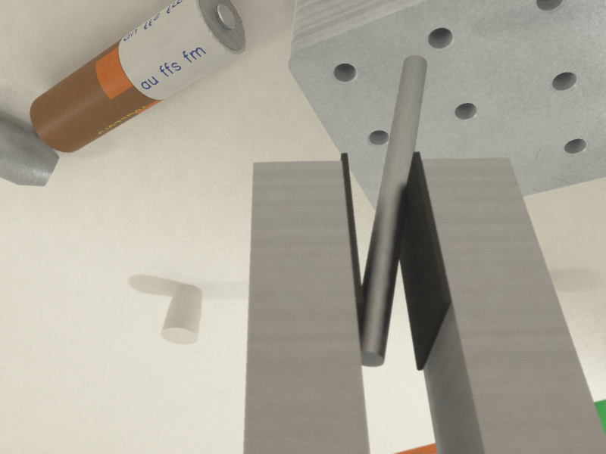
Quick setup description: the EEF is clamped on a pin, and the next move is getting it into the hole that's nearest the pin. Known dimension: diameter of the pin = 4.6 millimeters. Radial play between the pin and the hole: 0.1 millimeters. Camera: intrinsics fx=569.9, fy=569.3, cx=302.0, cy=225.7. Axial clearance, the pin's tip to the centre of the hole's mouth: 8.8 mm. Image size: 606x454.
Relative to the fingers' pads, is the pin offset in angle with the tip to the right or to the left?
Right

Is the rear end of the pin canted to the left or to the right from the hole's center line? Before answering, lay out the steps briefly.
Tip at (415,65)
50 mm back along its center line: (379,283)
If it were straight, that would be at (436,289)
The difference has a component of 55.6 px to the left
At about 7.28 px/mm, that's 55.6 / 7.28 = 7.6 mm
Its rear end leans asin(7.6 / 50) = 9° that way, so its tip points to the right
=> Left

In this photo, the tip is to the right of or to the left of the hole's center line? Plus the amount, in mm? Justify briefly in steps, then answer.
Tip at (415,65), hole at (440,39)
Gap along the axis ≈ 8.8 mm
Pushed straight in, it lands at (412,38)
Its miss has a component of 27.7 px to the left
Scale that way ≈ 5.15 px/mm
Offset = 27.7 / 5.15 = 5.4 mm
=> Left, 5.4 mm

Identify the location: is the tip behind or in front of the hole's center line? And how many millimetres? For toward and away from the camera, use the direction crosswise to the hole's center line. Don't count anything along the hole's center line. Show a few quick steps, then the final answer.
Tip at (415,65), hole at (440,39)
Gap along the axis ≈ 8.8 mm
Pushed straight in, it lands at (412,38)
Its miss has a component of 7.1 px toward the viewer
Scale that way ≈ 4.24 px/mm
Offset = 7.1 / 4.24 = 1.7 mm
=> In front, 1.7 mm

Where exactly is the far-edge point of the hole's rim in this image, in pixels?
(441,49)

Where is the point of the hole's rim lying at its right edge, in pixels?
(452,37)

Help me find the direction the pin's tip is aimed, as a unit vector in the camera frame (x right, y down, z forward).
[0.22, -0.78, 0.59]
